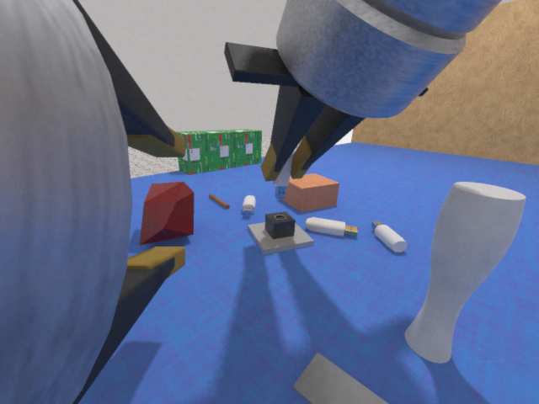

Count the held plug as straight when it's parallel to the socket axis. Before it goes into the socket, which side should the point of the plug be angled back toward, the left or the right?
It should be angled back toward the right.
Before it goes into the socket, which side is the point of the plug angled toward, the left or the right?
It's angled toward the left.
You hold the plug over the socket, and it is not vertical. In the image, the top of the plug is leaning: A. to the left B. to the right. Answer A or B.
B
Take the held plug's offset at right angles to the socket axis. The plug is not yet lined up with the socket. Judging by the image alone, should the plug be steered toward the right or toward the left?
Toward the right
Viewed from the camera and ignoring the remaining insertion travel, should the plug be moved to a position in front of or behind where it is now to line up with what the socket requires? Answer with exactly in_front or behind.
in_front
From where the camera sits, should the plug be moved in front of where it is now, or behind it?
in front
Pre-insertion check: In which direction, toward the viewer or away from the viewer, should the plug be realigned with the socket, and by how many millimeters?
Toward the viewer, 3.4 mm
